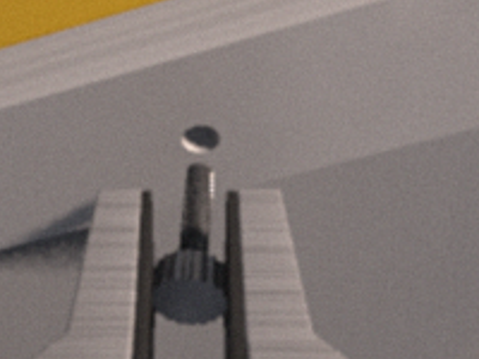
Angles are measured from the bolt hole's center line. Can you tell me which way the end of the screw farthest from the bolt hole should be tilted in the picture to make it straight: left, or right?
Right
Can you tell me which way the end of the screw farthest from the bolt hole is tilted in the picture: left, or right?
Left
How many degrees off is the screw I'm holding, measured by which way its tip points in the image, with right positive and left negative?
4.7°
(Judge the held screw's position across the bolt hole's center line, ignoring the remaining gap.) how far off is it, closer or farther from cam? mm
farther, 2 mm
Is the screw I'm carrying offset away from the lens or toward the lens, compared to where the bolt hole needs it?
It's offset away from the lens.
